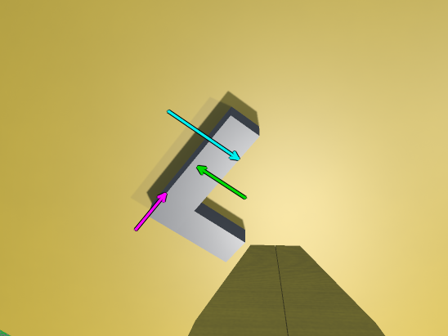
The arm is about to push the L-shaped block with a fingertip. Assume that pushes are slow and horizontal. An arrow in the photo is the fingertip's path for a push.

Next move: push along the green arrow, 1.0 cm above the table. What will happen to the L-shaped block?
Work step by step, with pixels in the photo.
The push goes from (244, 197) to (198, 167).
In the photo, it goes mostly left.
The center of mass is at (205, 191).
The push's line passes above the center of mass.
Pushing left, above the center of mass, turns it counterclockwise.
Answer: It slides, and turns counterclockwise by about 25° (seen from above).
